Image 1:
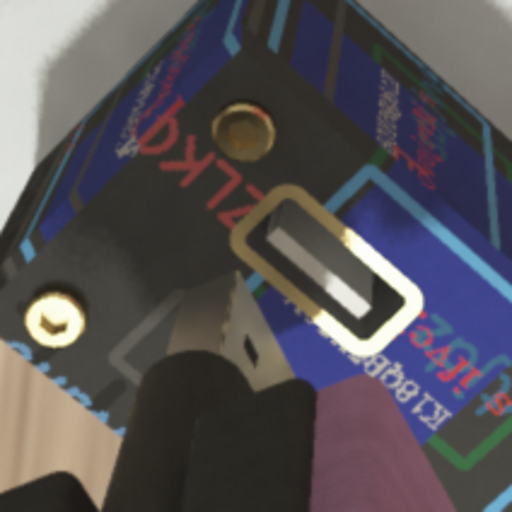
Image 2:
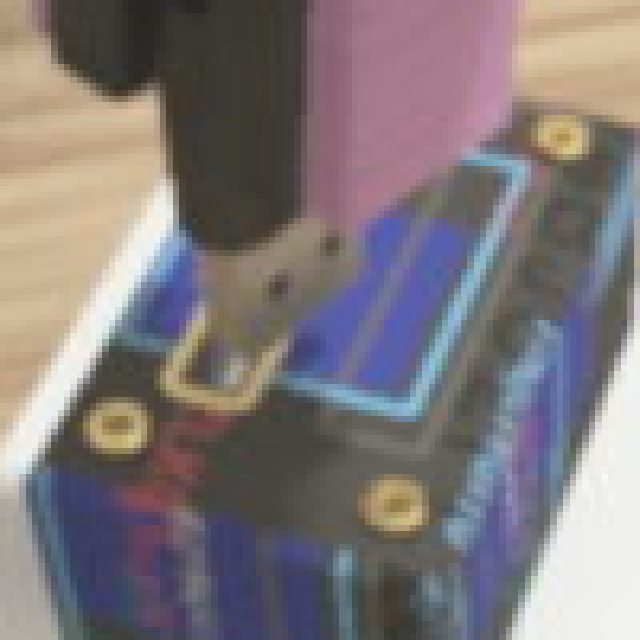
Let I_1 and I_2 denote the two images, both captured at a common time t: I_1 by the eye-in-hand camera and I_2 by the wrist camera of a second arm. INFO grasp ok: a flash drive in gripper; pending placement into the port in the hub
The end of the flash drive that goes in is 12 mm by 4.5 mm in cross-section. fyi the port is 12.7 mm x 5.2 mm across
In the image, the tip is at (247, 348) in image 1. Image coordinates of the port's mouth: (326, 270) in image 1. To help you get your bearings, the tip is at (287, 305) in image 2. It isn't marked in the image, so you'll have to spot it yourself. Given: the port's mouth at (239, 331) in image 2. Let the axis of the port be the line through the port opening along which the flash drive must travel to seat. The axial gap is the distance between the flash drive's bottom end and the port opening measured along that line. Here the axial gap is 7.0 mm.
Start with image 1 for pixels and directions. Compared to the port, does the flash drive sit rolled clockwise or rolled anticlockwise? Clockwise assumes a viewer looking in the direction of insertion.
Clockwise
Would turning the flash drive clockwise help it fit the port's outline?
No.
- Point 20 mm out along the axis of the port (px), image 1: (306, 430)
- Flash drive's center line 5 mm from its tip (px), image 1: (239, 388)
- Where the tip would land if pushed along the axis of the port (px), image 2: (293, 370)
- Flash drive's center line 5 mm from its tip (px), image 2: (282, 256)
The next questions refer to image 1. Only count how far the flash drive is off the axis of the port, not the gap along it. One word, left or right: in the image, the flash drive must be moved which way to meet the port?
right
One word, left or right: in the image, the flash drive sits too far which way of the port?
left
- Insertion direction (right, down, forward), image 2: [-0.07, 0.78, 0.62]
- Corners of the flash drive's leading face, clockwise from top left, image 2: (205, 337), (321, 244), (366, 273), (251, 368)
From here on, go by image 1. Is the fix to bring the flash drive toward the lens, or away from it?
Toward the lens, 3.1 mm.
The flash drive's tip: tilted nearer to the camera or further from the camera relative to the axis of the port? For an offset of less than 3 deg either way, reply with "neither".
neither
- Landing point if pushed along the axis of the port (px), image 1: (257, 297)
